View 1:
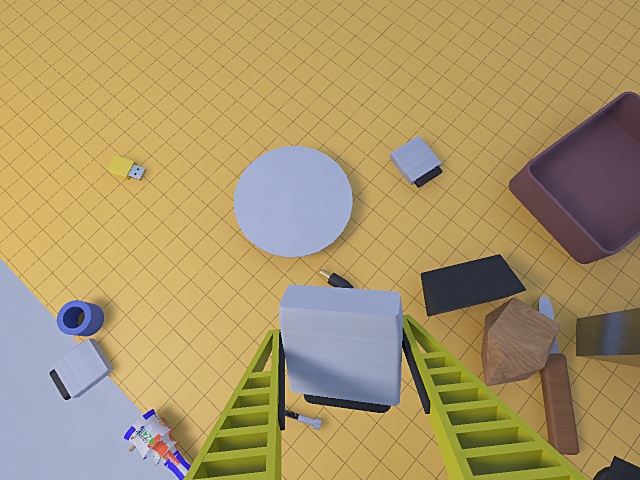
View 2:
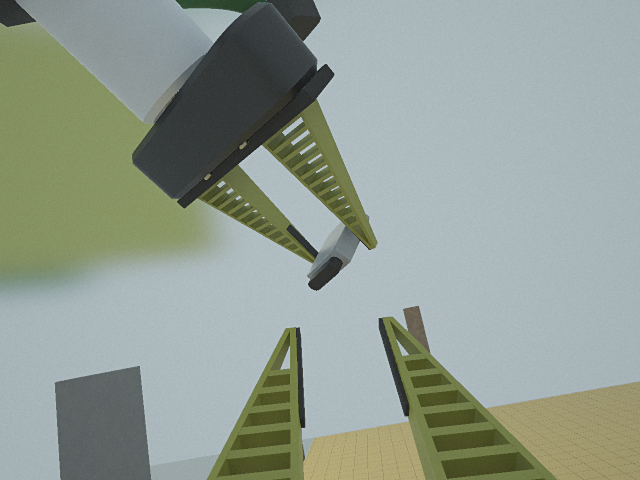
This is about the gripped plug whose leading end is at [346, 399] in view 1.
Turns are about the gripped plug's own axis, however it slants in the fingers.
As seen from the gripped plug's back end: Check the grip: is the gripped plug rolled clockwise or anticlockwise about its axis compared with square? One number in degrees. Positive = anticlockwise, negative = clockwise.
-17
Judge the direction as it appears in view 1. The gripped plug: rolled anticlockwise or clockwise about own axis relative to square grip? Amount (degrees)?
17° clockwise
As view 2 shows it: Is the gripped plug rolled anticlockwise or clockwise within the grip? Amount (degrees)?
17° anticlockwise
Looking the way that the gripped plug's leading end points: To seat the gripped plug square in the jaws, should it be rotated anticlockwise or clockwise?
Anticlockwise
